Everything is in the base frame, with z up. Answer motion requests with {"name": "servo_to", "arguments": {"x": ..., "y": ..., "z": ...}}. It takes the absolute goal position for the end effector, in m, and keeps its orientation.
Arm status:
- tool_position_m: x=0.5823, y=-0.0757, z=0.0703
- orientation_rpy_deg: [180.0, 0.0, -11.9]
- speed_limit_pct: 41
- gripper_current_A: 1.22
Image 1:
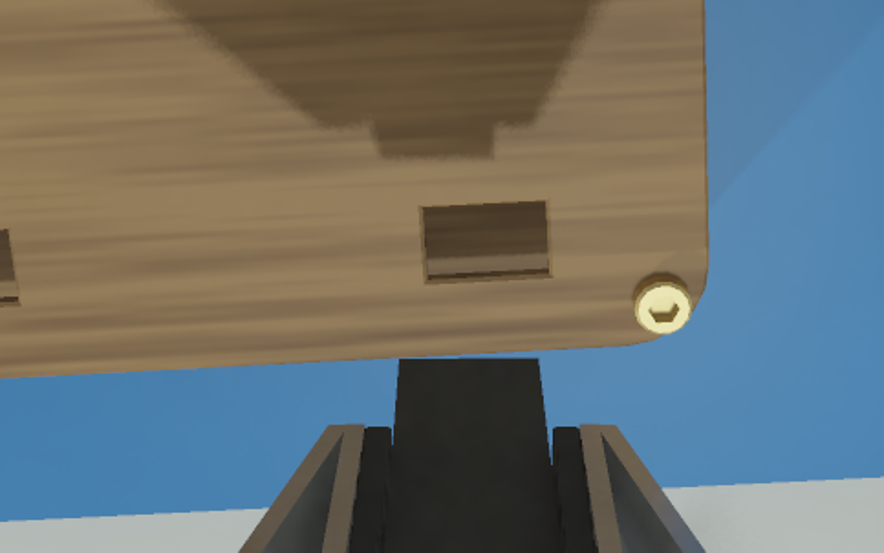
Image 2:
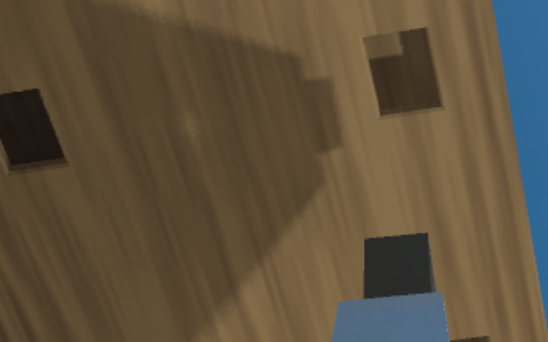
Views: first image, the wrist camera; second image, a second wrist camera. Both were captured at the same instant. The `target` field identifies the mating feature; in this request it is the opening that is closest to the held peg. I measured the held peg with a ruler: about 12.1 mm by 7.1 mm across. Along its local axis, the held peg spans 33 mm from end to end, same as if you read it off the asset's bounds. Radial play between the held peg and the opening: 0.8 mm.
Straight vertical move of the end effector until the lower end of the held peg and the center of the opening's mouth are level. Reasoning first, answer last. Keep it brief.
Now at x=0.5823, y=-0.0757, z=0.0703
Move by x=0.0000, y=0.0000, z=-0.0352
x: 0.5823 + 0.0000 = 0.5823
y: -0.0757 + 0.0000 = -0.0757
z: 0.0703 - 0.0352 = 0.0351
So: {"name": "servo_to", "arguments": {"x": 0.5823, "y": -0.0757, "z": 0.0351}}
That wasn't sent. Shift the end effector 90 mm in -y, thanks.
{"name": "servo_to", "arguments": {"x": 0.5823, "y": -0.1657, "z": 0.0703}}
